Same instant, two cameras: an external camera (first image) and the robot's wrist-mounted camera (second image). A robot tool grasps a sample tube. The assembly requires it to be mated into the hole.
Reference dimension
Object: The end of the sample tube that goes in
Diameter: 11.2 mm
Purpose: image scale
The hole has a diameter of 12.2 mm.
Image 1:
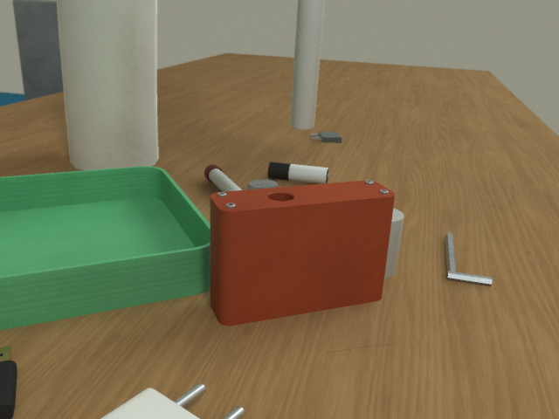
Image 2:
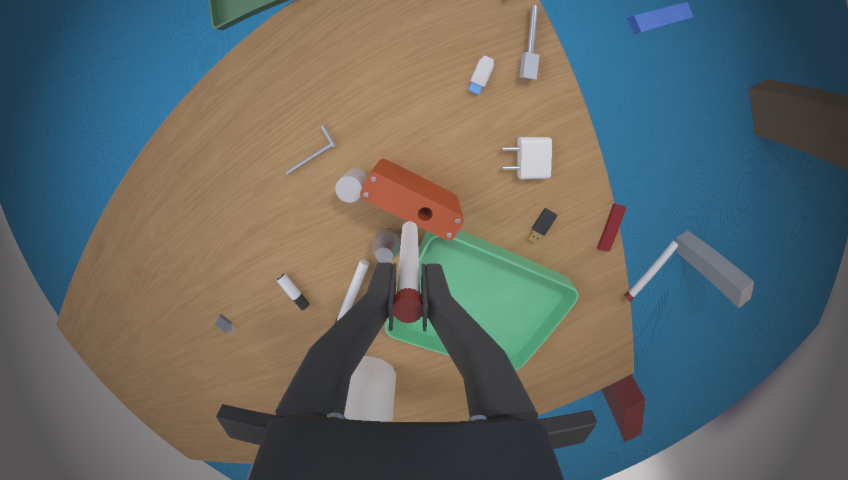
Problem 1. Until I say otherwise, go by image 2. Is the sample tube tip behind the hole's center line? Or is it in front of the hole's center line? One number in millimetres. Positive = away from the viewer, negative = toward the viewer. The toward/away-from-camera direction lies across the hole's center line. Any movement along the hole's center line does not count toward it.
-1
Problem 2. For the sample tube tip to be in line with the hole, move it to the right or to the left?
right
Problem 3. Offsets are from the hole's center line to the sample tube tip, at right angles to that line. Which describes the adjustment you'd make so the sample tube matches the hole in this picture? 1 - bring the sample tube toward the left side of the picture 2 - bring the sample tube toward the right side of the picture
2
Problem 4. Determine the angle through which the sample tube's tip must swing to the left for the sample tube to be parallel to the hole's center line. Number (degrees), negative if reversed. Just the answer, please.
-2
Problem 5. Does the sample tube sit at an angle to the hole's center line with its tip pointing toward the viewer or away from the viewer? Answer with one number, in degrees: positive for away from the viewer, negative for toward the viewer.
3
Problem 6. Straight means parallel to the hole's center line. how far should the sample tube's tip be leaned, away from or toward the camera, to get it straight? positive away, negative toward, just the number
-3°
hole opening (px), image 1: (280, 196)
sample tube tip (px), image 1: (302, 127)
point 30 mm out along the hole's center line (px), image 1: (283, 133)
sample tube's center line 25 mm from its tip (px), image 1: (306, 72)
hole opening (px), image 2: (425, 214)
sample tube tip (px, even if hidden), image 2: (409, 228)
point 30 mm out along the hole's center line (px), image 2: (424, 229)
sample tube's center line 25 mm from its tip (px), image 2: (409, 241)
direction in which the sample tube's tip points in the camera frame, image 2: [-0.03, -0.39, 0.92]
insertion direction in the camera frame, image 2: [0.01, -0.44, 0.90]
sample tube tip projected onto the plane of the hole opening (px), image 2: (411, 212)
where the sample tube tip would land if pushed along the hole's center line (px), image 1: (298, 191)
